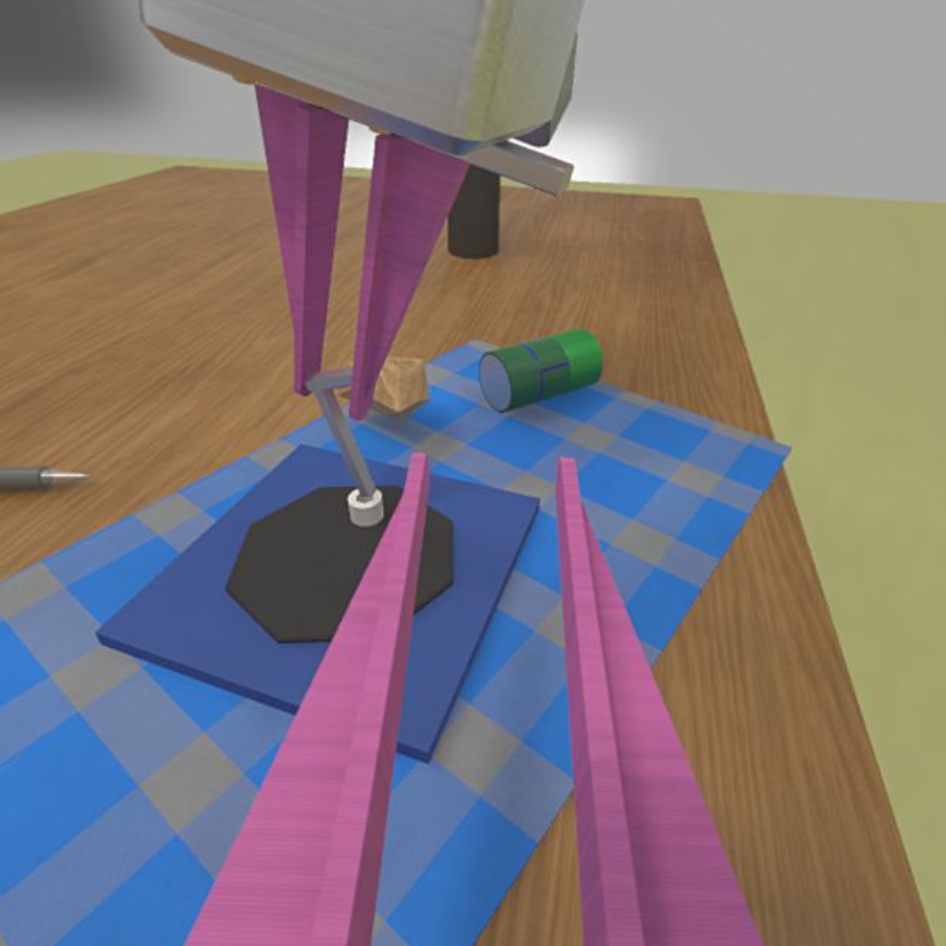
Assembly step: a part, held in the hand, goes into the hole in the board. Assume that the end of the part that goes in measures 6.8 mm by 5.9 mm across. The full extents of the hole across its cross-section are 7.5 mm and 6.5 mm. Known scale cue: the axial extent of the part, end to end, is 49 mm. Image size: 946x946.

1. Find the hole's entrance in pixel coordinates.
[364, 497]

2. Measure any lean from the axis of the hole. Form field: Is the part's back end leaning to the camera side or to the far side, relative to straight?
The back end leans 8.7° to the far side.

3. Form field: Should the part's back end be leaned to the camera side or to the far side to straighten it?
The back end should be leaned 8.7° to the camera side.

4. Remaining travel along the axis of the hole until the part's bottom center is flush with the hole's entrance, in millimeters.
9.1 mm

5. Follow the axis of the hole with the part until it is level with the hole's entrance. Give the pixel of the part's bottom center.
[371, 511]

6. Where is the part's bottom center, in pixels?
[368, 492]

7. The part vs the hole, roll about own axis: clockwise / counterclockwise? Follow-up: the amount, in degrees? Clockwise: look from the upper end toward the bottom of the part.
Unclear from this view: somewhere between 1.0° clockwise and 31.0° counterclockwise. A closer look or another angle would help.

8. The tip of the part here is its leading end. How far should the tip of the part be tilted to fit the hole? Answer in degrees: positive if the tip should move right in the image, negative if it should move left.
-14.7°

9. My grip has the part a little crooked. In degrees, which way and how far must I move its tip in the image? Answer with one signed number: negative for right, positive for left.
14.7°

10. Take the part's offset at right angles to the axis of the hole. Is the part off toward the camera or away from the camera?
toward the camera

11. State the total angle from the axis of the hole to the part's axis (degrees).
17.0°
